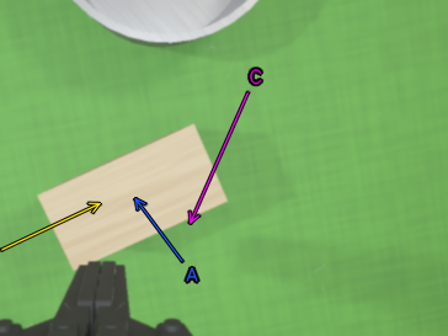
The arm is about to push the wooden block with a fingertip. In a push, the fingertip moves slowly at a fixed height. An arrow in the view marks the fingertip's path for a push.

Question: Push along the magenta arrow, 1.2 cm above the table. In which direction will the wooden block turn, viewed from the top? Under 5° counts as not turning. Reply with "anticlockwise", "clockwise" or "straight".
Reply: clockwise
